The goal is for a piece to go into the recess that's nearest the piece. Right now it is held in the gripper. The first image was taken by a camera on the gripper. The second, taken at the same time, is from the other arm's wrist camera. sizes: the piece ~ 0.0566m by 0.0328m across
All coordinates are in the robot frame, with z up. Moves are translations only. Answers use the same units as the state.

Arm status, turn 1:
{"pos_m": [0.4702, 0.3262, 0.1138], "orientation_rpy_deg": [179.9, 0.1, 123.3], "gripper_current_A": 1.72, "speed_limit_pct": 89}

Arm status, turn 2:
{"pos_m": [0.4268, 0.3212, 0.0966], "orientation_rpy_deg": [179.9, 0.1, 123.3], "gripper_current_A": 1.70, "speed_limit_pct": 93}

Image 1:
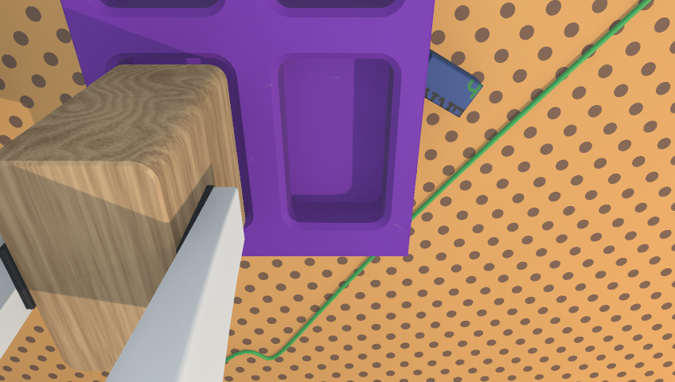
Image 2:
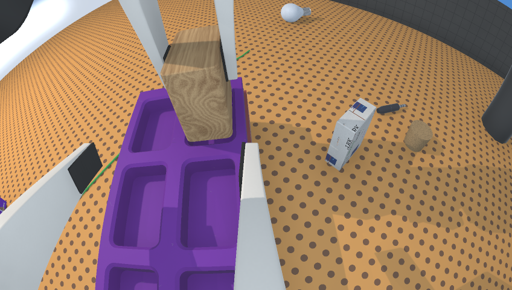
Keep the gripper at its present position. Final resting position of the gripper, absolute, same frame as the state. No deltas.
[0.4268, 0.3212, 0.0966]
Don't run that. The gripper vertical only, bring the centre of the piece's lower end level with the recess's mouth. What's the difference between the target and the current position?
[0.0000, 0.0000, -0.0012]
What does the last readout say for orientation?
[179.9, 0.1, 123.3]
